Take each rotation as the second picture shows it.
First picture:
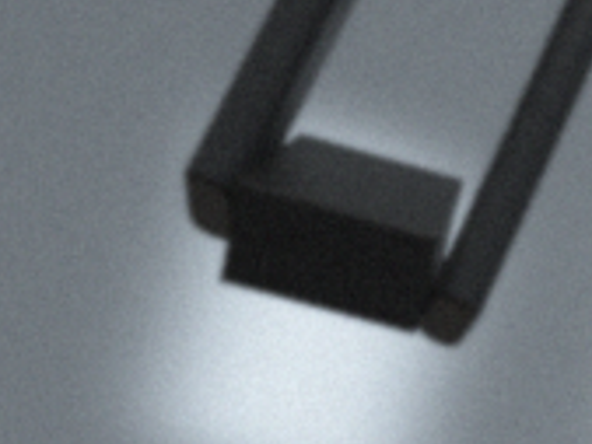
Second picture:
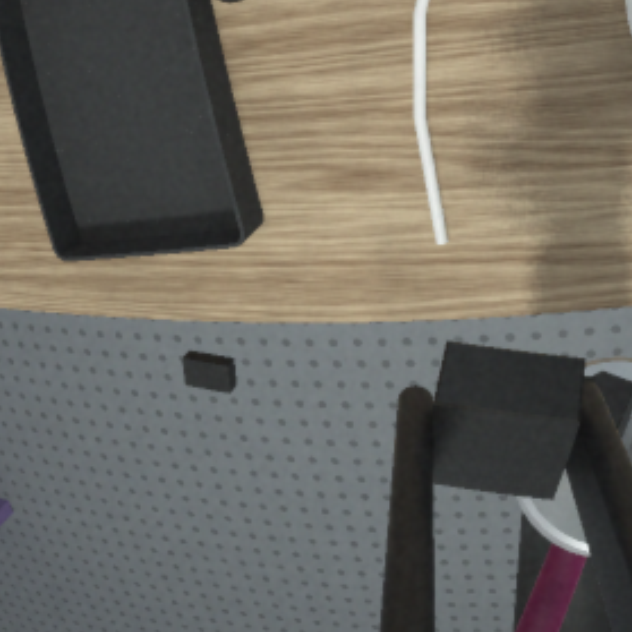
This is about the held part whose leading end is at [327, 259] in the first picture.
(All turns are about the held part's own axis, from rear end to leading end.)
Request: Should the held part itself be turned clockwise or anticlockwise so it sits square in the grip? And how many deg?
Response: Anticlockwise, 11°
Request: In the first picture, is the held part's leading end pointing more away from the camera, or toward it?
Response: Toward
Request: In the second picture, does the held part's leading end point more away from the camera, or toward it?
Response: Away
